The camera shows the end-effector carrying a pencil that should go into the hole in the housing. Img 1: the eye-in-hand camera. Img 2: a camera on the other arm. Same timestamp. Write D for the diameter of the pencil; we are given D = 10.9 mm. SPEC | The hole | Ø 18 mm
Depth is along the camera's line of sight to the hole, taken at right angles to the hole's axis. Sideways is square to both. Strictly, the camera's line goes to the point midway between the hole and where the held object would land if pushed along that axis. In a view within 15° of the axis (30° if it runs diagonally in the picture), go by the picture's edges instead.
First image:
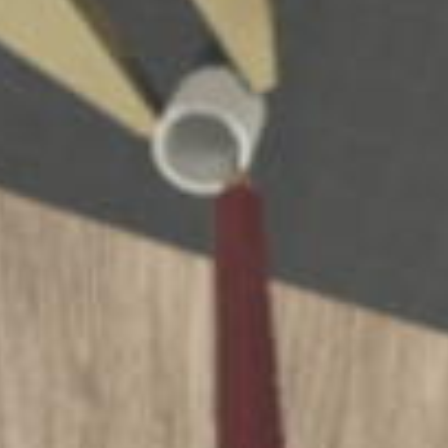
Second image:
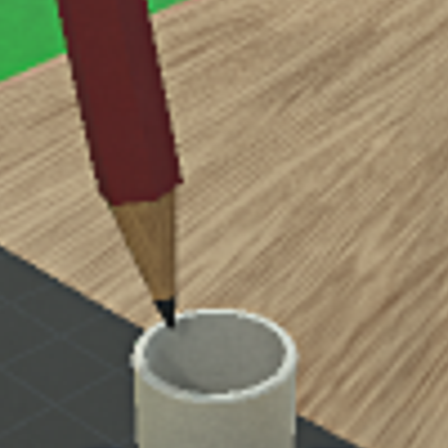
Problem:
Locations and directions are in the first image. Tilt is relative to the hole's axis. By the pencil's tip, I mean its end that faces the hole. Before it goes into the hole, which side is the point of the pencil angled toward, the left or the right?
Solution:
It's angled toward the left.

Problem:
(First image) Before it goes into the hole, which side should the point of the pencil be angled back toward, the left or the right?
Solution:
It should be angled back toward the right.
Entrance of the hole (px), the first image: (200, 149)
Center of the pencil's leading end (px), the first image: (234, 160)
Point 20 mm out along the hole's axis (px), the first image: (180, 193)
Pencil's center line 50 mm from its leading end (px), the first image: (241, 291)
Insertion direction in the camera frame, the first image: [0.16, -0.42, 0.89]
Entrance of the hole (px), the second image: (215, 351)
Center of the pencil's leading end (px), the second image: (171, 327)
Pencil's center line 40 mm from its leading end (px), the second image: (107, 32)
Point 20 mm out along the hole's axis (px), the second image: (213, 212)
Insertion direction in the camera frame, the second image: [0.01, 0.94, 0.34]
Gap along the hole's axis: 0.2 mm
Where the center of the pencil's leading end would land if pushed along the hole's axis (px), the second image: (171, 328)
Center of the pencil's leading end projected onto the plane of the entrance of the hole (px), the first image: (234, 160)
